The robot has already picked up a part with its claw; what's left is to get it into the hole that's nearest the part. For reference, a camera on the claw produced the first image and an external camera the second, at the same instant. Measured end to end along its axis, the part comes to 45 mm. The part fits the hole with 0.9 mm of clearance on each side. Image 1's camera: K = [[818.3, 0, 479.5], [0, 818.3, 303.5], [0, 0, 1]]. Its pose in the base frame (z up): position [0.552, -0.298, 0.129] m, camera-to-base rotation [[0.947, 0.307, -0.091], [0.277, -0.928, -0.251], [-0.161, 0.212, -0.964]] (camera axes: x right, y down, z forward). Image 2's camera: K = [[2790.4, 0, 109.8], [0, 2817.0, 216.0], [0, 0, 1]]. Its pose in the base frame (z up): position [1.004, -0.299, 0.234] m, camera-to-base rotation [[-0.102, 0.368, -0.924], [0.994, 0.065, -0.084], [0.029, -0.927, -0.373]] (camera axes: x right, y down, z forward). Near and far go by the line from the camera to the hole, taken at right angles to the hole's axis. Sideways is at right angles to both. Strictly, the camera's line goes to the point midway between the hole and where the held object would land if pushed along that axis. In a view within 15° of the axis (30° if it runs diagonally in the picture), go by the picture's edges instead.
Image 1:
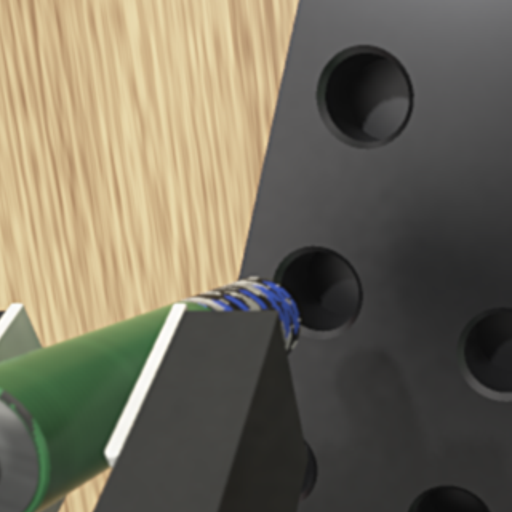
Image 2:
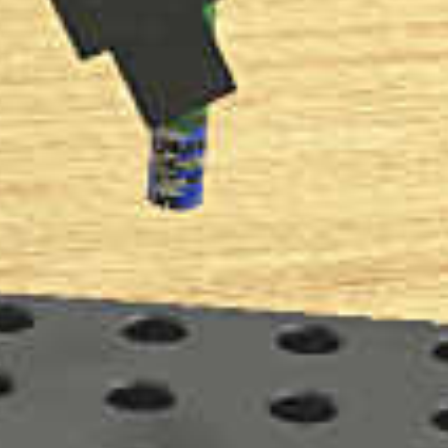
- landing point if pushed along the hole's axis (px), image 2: [168, 334]
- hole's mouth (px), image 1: [317, 293]
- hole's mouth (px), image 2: [154, 328]
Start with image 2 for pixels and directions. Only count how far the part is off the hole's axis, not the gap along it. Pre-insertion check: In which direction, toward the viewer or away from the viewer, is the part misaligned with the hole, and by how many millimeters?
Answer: Toward the viewer, 2 mm
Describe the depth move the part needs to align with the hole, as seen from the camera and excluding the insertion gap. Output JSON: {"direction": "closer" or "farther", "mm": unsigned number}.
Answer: {"direction": "farther", "mm": 2}
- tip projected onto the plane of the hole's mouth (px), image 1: [335, 278]
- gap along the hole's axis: 27 mm
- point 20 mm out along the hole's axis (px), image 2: [157, 230]
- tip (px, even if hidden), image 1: [258, 321]
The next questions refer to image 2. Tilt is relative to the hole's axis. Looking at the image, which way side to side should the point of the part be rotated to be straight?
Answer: Right
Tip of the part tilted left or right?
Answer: Left
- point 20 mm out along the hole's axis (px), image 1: [261, 324]
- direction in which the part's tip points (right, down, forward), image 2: [-0.06, 0.93, 0.37]
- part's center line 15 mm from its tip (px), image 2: [179, 125]
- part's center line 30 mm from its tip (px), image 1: [103, 395]
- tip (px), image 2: [174, 201]
